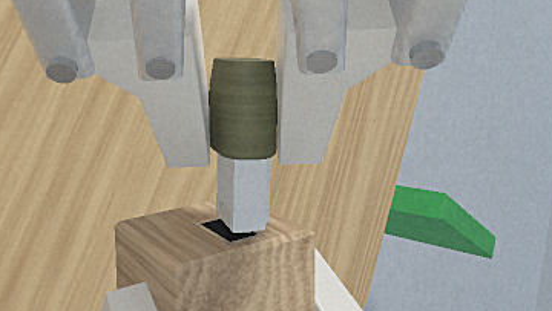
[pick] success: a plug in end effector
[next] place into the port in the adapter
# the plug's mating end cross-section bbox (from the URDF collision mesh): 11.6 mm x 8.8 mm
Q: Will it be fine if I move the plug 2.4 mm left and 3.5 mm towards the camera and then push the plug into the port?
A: No. That move goes the wrong way. Roll the plug 16 degrees counterclockwise, as seen from its tail end. Shift the plug 2.4 mm left and 3.5 mm away from the camera. Then guide it straight in.
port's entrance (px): (228, 229)
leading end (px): (239, 222)
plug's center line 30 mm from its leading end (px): (242, 77)
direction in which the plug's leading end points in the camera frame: [-0.01, 0.99, 0.10]
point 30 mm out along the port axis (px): (226, 89)
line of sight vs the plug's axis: 70 degrees
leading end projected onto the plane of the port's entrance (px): (239, 235)
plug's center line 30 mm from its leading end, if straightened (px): (237, 77)
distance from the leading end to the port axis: 4.2 mm
